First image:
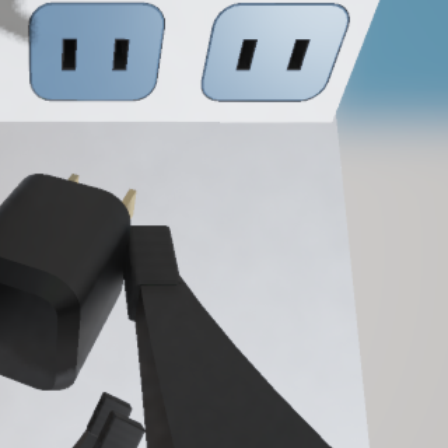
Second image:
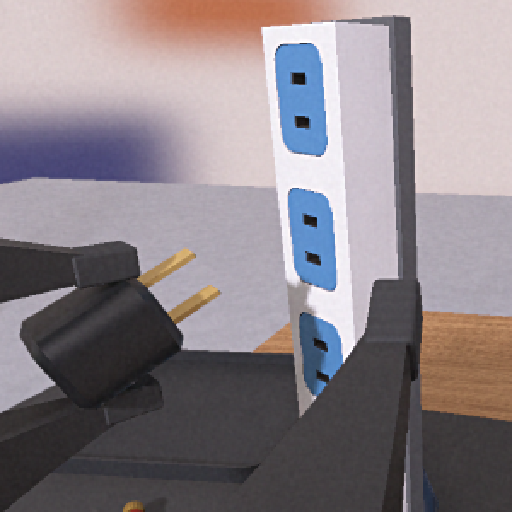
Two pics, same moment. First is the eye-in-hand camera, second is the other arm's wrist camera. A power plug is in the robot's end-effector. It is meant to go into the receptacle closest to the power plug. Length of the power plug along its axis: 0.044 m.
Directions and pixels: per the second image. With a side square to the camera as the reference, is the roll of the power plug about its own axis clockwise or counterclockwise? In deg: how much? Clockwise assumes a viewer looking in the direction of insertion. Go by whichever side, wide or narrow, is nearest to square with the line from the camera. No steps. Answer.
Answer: Clockwise, 22°
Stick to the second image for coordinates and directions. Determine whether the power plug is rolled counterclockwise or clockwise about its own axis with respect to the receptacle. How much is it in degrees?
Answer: 0°
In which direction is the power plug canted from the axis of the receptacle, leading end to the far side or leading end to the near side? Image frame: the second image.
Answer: Near side
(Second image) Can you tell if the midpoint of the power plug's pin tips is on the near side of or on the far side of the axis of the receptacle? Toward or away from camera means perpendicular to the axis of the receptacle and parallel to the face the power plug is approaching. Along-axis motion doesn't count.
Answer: Near side
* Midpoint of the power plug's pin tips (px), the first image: (103, 193)
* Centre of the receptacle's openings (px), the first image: (94, 54)
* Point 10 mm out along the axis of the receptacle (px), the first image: (97, 75)
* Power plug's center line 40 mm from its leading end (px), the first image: (18, 318)
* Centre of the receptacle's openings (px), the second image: (311, 239)
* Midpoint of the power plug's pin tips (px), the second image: (204, 270)
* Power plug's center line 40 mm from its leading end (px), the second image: (65, 361)
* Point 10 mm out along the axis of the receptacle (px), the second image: (284, 245)
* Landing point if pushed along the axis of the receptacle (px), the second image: (329, 244)
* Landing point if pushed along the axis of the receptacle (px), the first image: (93, 90)
